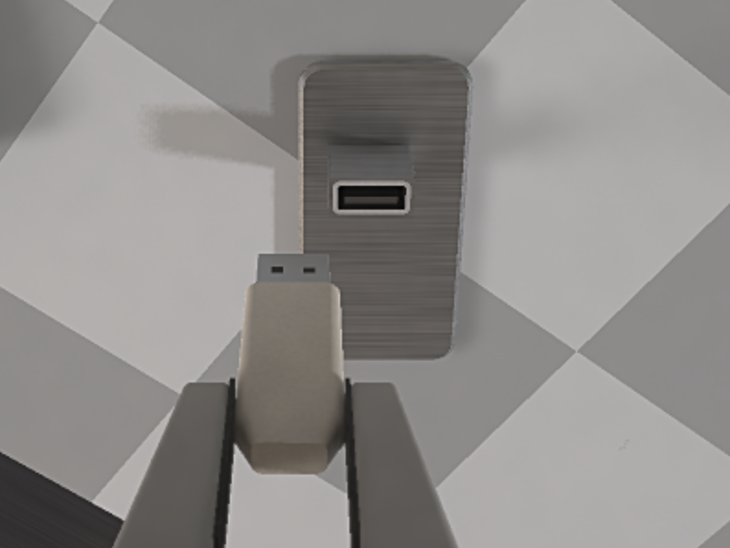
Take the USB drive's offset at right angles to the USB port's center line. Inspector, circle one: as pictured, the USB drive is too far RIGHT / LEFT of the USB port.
Left
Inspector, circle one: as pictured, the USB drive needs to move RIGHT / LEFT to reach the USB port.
Right
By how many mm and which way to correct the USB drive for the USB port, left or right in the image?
14 mm right
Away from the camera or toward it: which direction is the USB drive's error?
Away from the camera.
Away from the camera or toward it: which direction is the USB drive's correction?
Toward the camera.
